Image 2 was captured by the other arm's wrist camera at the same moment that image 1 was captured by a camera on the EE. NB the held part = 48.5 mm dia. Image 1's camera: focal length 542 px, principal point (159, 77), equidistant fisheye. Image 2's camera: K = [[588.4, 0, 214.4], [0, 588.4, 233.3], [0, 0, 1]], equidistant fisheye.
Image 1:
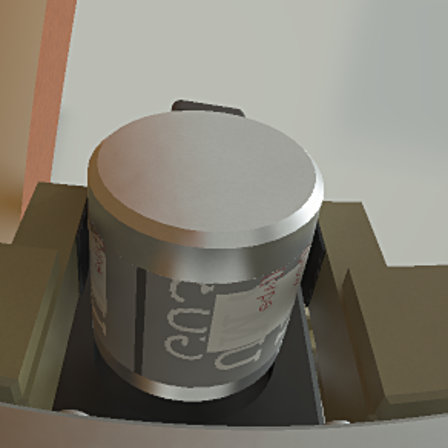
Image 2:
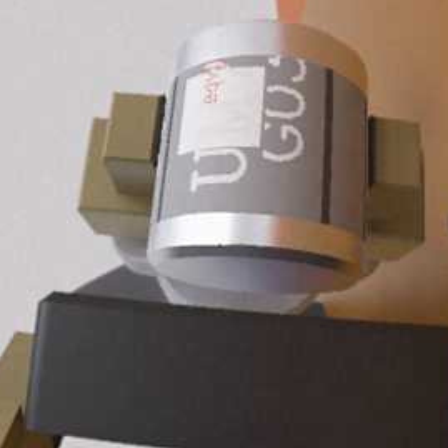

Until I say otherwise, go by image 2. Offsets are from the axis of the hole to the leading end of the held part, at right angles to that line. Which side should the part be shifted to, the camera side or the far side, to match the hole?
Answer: The camera side, 2.2 mm.
